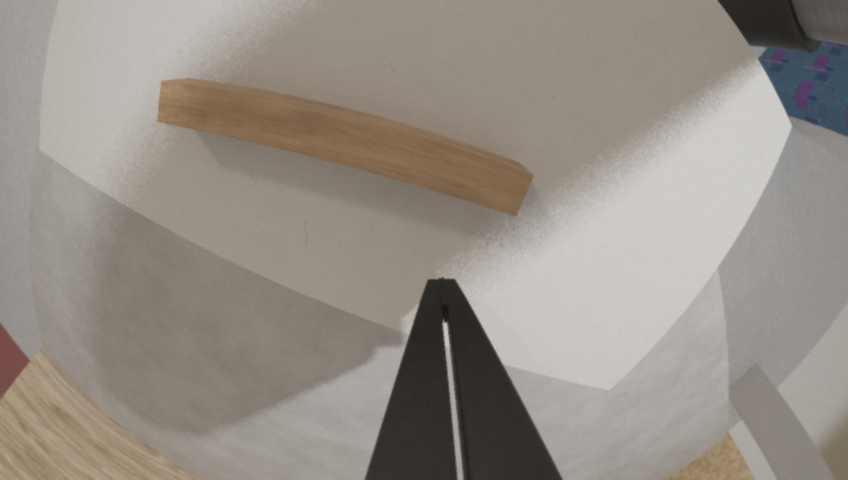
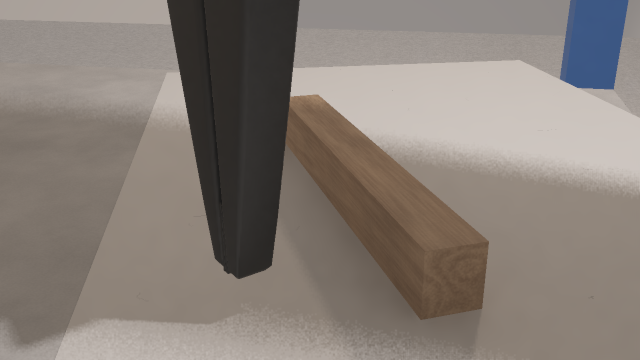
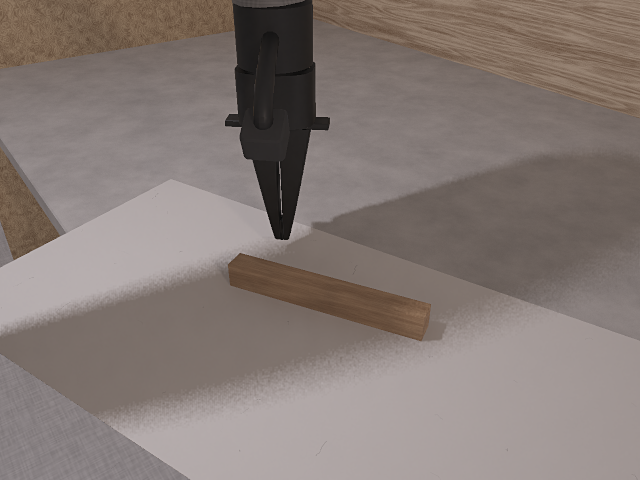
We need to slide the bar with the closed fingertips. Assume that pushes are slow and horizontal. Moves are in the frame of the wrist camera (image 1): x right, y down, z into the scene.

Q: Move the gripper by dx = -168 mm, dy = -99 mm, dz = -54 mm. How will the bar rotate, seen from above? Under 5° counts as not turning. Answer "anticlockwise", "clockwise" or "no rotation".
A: no rotation

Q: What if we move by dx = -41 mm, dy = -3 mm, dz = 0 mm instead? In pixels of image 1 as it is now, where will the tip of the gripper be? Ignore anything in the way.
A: (365, 280)

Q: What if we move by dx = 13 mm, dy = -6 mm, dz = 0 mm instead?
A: (464, 274)

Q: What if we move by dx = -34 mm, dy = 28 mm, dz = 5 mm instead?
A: (380, 333)

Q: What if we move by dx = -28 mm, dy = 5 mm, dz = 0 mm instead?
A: (389, 295)
